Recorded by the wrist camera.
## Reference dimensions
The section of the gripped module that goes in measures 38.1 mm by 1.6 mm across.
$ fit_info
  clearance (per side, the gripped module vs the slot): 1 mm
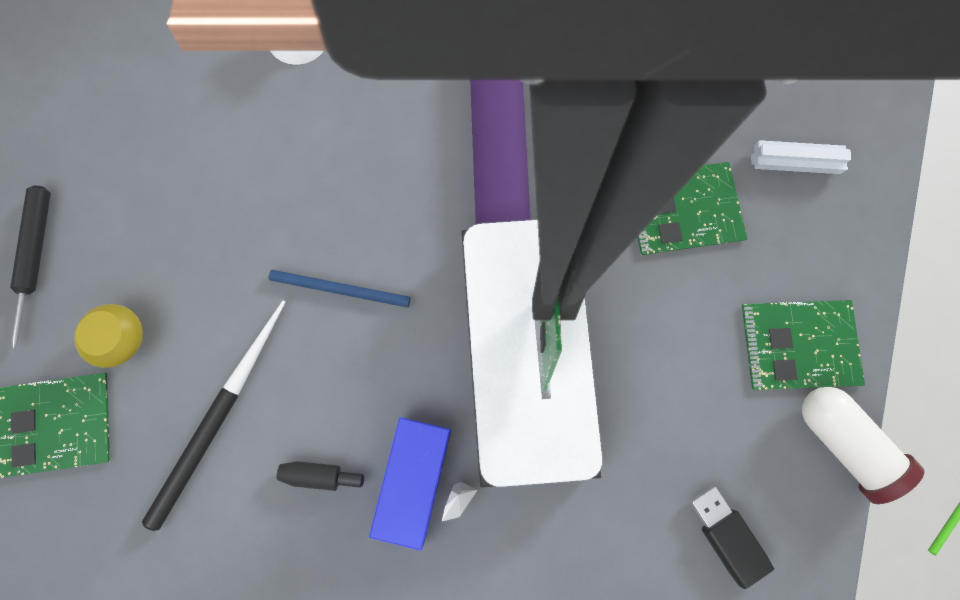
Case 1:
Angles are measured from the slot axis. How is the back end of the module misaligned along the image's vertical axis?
Tilted up
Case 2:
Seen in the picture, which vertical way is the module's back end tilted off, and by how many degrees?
Up, 11.1°
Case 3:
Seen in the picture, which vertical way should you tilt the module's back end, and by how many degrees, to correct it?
Down, 11.1°
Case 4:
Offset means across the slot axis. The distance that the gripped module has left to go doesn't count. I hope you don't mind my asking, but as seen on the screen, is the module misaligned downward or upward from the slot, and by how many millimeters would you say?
Upward, 1.1 mm
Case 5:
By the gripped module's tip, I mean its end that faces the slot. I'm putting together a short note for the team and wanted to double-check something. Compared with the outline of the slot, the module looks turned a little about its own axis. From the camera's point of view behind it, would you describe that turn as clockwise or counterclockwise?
Clockwise
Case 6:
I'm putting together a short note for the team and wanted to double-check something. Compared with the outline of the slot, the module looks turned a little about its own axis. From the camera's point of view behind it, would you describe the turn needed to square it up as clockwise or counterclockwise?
Counterclockwise
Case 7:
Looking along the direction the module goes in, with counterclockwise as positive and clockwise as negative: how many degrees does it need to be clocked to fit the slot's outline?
4.4°
